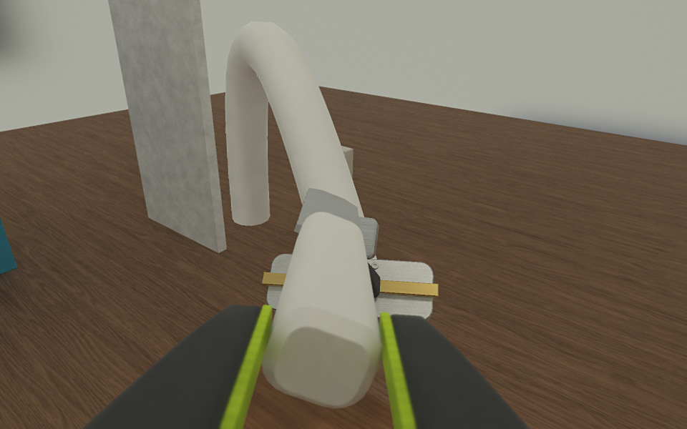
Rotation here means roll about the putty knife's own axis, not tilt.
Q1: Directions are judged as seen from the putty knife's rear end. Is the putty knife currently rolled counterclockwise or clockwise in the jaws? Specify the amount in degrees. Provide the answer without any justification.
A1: clockwise, 18.1°
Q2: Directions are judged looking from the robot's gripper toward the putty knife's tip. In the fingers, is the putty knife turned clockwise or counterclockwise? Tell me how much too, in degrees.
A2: clockwise, 18.1°
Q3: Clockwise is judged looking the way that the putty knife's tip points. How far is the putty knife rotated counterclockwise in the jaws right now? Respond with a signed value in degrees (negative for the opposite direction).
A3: -18.1
